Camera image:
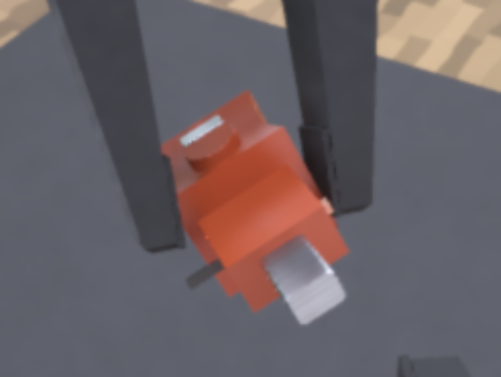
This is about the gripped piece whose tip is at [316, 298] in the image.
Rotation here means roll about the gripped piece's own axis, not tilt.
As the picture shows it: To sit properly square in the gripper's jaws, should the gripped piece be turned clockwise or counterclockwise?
Clockwise
